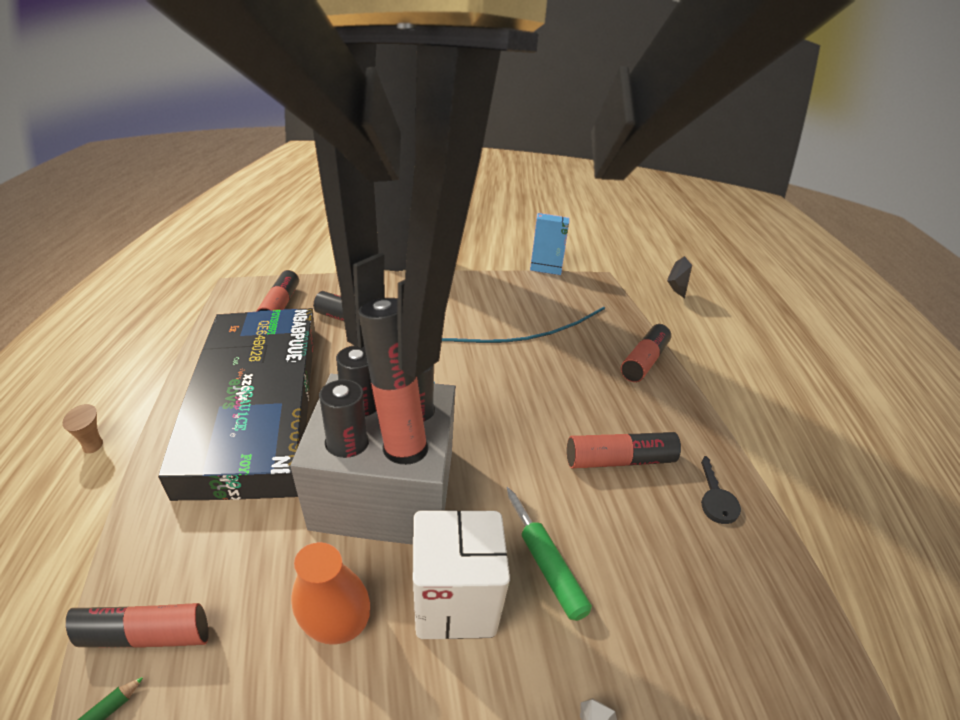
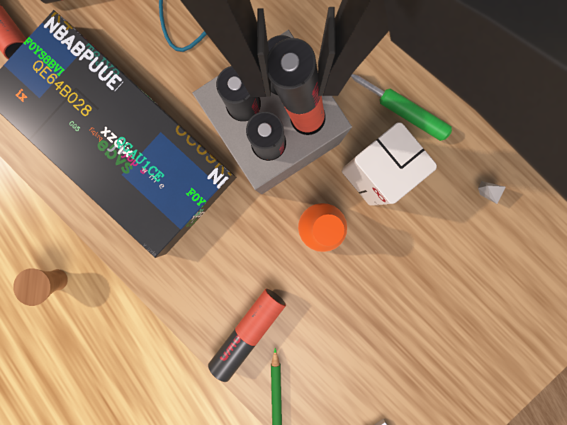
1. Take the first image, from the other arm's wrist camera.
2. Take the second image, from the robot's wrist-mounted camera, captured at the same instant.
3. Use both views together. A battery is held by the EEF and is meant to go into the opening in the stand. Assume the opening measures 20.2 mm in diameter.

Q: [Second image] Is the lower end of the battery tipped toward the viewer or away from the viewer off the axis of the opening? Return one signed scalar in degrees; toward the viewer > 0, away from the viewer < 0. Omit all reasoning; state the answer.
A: -2

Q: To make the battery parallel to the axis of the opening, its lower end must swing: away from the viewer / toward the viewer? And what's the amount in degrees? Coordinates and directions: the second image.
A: toward, 2°
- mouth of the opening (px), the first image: (405, 447)
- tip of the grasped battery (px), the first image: (405, 443)
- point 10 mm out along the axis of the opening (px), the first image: (405, 431)
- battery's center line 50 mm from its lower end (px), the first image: (388, 342)
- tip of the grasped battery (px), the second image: (307, 115)
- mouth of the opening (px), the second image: (307, 117)
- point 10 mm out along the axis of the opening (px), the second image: (309, 111)
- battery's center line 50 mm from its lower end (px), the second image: (295, 79)
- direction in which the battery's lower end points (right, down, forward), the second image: [0.17, -0.01, 0.98]
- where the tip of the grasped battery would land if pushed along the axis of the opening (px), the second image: (307, 117)
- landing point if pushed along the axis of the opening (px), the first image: (405, 447)

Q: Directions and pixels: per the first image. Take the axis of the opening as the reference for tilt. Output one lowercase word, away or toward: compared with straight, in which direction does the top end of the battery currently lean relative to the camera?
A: away
